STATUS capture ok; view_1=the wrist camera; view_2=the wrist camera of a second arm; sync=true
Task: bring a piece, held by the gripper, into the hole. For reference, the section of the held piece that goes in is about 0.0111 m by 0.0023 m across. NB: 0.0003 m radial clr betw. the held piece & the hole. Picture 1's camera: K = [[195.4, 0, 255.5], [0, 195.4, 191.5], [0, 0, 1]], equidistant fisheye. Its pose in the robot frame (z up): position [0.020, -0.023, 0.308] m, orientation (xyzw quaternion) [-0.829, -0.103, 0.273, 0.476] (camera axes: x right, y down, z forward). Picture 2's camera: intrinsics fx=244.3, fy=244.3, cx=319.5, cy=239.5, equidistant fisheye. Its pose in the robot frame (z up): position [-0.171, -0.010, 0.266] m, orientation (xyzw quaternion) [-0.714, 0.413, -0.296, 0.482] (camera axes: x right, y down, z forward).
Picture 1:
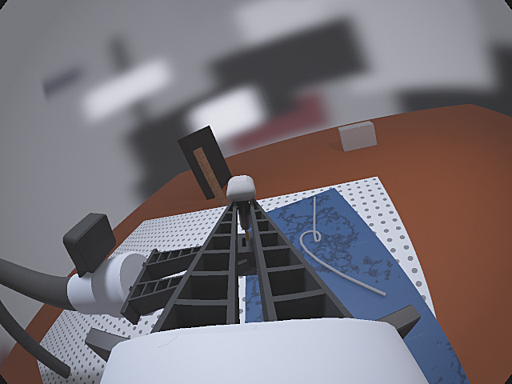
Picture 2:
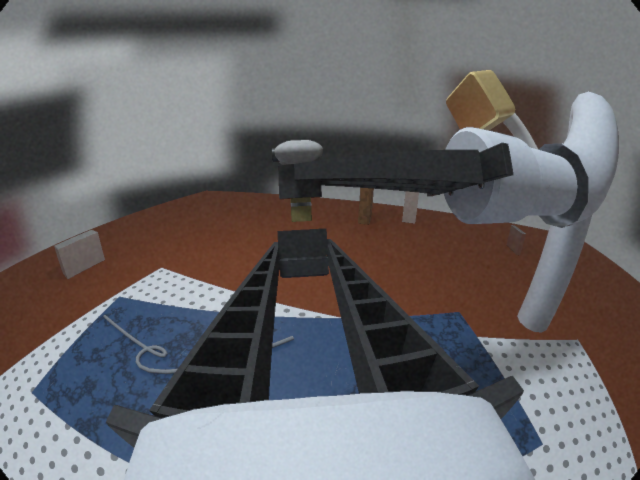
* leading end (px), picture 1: (247, 236)
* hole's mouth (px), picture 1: (243, 242)
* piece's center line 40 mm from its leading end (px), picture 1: (240, 184)
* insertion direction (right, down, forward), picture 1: [0.03, 0.94, 0.34]
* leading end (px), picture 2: (301, 221)
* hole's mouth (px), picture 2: (301, 229)
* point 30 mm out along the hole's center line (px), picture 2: (299, 174)
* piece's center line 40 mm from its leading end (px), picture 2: (298, 149)
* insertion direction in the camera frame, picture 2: [0.05, 1.00, 0.04]
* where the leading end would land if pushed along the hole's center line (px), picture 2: (302, 229)
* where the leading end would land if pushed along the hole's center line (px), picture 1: (247, 242)
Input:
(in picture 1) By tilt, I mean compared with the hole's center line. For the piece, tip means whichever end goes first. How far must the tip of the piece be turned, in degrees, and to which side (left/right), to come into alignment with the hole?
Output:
4 degrees, left
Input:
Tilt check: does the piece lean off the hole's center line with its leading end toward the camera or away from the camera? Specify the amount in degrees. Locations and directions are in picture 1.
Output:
0°
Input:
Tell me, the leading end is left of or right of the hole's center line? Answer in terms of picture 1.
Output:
right
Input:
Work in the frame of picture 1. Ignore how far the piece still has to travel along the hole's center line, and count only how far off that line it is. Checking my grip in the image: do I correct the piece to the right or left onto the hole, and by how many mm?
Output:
Left, 2.8 mm
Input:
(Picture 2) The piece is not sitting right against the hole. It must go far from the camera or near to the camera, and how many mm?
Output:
Near to the camera, by 2.8 mm.
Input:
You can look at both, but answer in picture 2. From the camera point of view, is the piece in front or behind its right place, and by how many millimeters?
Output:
Behind, 2.8 mm
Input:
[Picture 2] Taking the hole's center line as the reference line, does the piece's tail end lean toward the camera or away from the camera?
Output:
toward
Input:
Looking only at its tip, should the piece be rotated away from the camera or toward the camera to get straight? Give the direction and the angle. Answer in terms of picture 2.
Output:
Toward the camera, 4°
